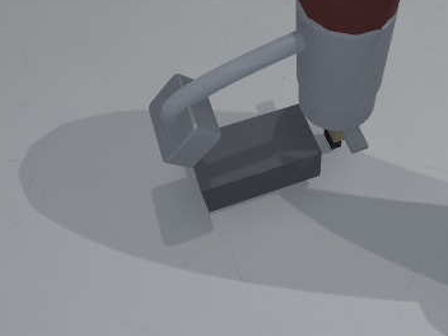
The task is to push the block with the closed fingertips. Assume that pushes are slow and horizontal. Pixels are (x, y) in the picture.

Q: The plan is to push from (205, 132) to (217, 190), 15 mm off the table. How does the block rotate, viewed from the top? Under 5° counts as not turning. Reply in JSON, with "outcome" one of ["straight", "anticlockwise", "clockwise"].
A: {"outcome": "anticlockwise"}
